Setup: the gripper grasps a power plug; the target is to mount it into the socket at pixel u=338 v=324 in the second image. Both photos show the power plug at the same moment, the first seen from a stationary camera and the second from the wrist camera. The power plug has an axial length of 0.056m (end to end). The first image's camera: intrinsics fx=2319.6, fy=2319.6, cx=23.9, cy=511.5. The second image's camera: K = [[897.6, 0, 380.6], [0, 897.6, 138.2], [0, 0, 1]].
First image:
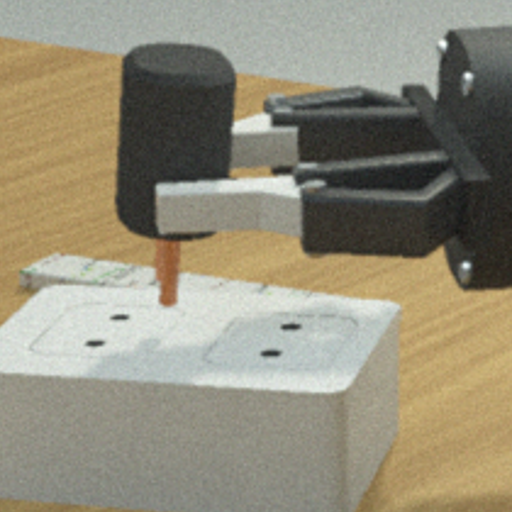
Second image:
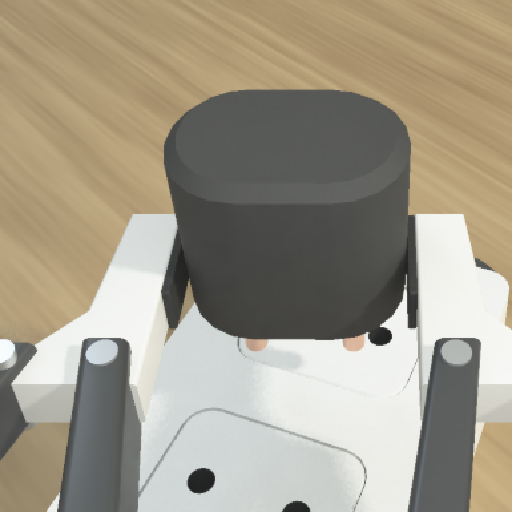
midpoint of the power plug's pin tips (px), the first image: (165,292)
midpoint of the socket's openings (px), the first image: (107,330)
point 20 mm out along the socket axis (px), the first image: (103,251)
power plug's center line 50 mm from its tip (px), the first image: (177,84)
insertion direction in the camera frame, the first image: [0.06, 0.92, 0.40]
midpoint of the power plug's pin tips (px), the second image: (305,343)
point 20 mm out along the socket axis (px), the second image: (336,258)
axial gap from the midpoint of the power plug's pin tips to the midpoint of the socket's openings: 11 mm
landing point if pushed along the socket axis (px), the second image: (308,377)
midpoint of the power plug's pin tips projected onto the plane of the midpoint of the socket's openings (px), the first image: (167,334)

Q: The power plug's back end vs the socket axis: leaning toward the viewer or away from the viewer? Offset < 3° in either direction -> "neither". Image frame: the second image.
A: toward

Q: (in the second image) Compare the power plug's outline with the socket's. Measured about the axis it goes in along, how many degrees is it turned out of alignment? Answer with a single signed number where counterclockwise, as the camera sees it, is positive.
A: +20 degrees

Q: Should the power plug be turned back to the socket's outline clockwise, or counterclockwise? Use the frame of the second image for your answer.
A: clockwise

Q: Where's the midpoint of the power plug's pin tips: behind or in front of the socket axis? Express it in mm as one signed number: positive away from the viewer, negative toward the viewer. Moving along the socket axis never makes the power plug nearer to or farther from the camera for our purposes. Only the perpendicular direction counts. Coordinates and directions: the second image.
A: -13

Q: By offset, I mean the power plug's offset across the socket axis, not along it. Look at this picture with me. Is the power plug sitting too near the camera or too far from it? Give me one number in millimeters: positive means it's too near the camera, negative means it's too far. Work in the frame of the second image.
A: +13 mm

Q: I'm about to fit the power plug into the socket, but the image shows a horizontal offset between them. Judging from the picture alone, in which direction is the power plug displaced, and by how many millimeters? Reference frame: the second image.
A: Left, 7 mm.

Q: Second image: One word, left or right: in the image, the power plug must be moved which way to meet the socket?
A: right
